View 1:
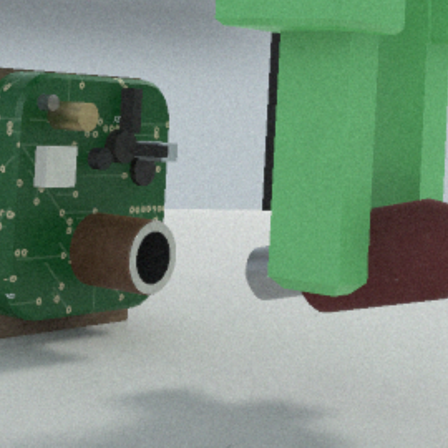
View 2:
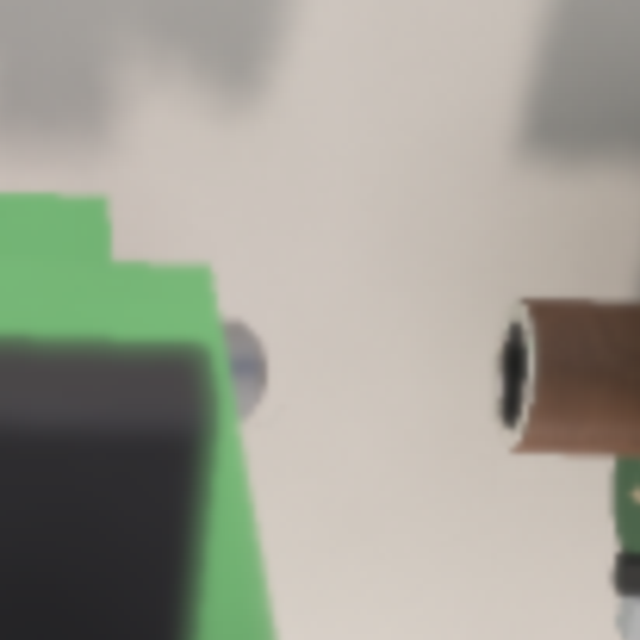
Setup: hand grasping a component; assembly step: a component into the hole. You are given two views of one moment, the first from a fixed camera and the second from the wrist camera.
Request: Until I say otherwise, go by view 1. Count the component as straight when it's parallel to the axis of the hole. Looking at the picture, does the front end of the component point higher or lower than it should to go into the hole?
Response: lower
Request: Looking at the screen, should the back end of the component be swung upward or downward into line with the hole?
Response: downward
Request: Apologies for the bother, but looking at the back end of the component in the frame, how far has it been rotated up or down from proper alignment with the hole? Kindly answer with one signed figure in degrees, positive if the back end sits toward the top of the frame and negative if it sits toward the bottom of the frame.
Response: +13°
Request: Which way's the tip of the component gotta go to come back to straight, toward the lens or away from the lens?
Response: Toward
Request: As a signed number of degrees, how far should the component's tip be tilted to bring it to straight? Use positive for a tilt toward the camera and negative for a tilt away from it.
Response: +4°
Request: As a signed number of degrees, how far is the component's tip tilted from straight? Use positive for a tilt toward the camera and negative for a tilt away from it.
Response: -4°
